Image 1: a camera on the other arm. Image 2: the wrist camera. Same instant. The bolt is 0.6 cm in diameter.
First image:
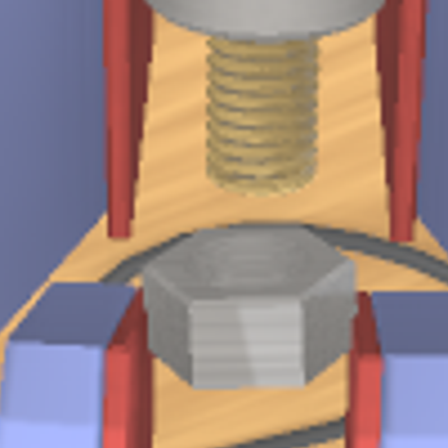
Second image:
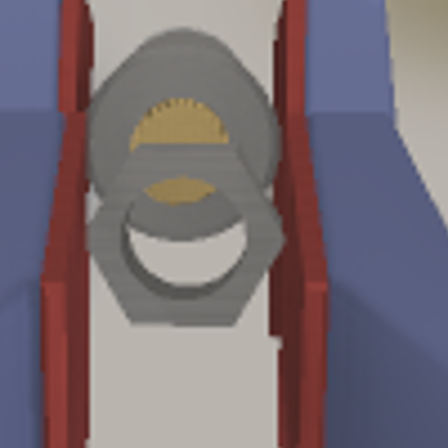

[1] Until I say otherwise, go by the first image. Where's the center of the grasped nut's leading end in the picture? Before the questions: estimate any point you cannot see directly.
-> (248, 261)

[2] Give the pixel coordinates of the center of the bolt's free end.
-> (261, 175)

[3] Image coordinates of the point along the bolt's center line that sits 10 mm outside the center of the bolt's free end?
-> (257, 336)

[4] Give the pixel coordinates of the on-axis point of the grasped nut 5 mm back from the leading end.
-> (251, 344)

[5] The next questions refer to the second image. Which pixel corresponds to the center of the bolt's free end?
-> (180, 155)

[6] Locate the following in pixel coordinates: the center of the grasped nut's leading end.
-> (188, 226)

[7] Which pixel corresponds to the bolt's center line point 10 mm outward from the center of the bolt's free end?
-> (179, 169)

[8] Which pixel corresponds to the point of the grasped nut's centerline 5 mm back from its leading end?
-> (183, 239)

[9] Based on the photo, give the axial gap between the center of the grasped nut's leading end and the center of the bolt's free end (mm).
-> 3.3

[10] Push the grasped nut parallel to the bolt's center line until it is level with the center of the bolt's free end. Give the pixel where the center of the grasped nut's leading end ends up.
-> (188, 220)

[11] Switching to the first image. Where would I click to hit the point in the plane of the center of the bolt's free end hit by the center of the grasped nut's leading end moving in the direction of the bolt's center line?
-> (249, 204)

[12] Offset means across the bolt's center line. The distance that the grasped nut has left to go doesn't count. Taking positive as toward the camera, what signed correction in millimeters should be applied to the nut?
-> -3.8 mm

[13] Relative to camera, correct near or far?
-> Far

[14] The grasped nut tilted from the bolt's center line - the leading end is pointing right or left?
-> Left
